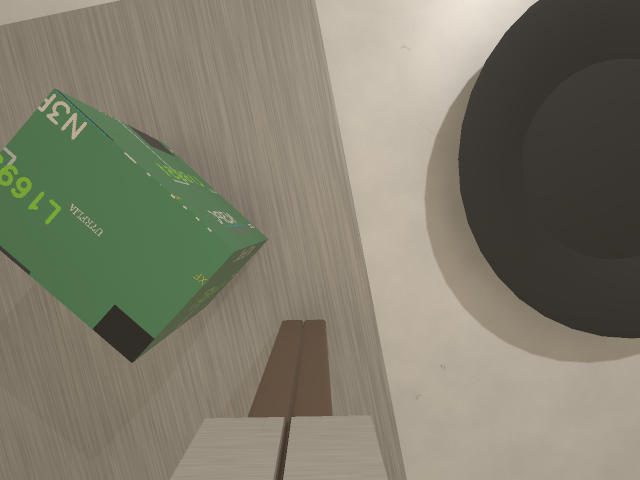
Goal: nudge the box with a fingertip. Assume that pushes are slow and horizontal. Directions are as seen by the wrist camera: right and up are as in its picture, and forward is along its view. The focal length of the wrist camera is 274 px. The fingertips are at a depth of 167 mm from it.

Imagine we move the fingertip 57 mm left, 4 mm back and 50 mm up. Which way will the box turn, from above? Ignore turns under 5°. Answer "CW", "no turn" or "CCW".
no turn

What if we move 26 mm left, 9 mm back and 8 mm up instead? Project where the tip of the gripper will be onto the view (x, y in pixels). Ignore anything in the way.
(257, 327)

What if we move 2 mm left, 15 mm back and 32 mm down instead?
(299, 401)
